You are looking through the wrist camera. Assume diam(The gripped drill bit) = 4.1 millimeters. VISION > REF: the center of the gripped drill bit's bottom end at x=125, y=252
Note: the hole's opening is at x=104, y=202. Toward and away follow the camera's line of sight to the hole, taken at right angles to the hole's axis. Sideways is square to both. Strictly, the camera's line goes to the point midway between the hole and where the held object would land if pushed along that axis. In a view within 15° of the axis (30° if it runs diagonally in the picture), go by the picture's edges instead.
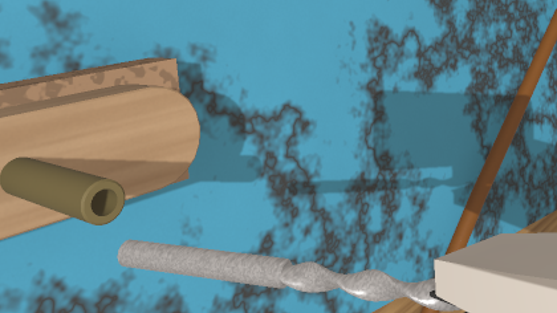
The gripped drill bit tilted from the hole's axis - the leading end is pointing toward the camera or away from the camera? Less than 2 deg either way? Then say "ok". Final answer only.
toward

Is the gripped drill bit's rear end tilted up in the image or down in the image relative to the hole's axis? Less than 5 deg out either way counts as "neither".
up

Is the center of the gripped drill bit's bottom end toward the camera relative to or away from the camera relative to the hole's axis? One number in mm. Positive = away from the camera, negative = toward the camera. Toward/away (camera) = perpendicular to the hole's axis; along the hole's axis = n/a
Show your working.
Leading end at x=125, y=252, hole at x=104, y=202
Gap along the axis ≈ 15.6 mm
Pushed straight in, it lands at x=82, y=235
Its miss has a component of 4.5 px toward the camera
Scale that way ≈ 5.3 px/mm
Offset = 4.5 / 5.3 = 0.8 mm
Answer: -0.8
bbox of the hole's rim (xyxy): [90, 188, 117, 216]
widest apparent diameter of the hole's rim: 30 px
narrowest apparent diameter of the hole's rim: 24 px
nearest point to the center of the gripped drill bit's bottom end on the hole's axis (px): x=147, y=216
